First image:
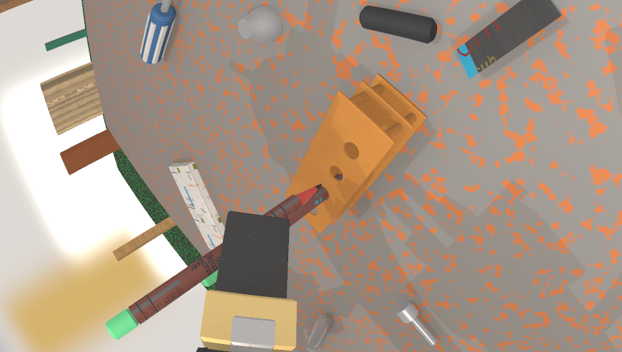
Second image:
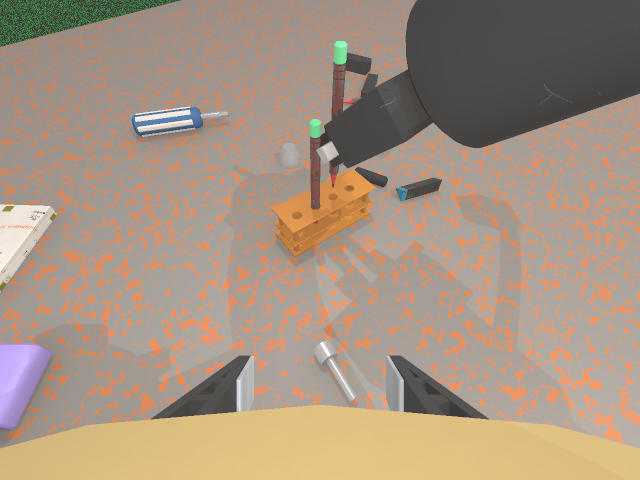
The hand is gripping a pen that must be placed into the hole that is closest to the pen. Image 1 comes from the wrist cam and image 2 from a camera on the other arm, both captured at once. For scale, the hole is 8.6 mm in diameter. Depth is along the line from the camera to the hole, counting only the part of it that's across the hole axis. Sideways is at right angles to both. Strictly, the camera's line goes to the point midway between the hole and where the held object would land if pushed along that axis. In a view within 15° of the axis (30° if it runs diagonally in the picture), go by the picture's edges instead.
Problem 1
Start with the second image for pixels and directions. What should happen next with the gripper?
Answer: It's lined up and straight, so guide it straight in.
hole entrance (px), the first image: (335, 173)
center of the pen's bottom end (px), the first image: (321, 184)
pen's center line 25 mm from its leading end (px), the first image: (283, 211)
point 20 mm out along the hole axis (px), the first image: (308, 193)
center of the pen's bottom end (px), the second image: (333, 187)
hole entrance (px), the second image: (332, 196)
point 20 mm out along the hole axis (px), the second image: (333, 179)
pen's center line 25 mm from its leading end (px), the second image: (334, 163)
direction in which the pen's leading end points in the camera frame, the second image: [-0.01, 0.62, 0.78]
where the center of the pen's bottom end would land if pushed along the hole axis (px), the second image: (332, 197)
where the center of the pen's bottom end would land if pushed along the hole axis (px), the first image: (335, 174)
